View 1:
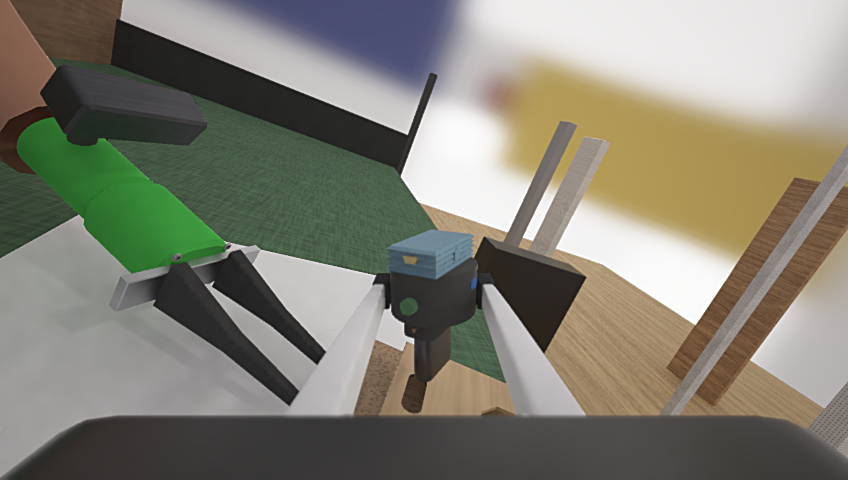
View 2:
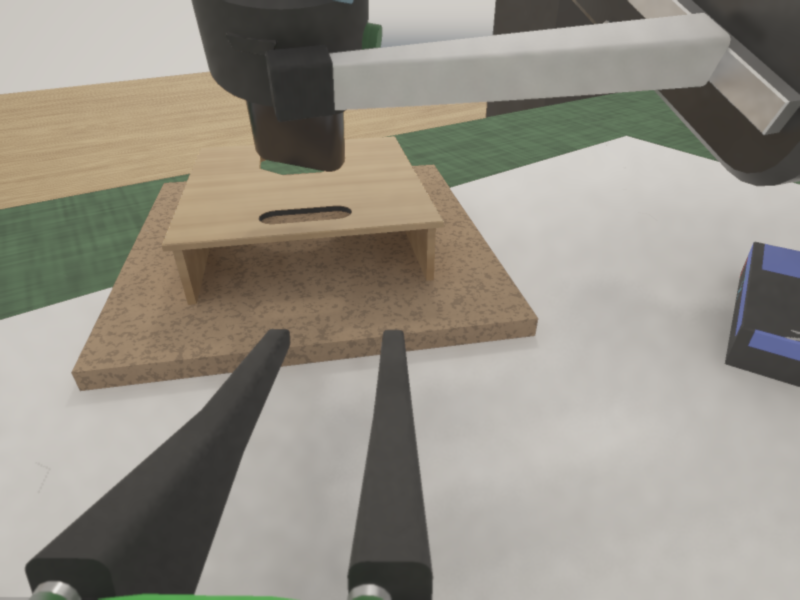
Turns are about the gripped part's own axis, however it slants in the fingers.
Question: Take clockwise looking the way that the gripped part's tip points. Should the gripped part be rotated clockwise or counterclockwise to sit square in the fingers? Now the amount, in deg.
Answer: 28° counterclockwise
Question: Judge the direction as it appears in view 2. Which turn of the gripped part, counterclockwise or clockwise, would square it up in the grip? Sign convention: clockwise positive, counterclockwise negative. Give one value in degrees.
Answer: -28
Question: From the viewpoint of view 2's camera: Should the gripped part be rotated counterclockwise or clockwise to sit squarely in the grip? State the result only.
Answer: Counterclockwise
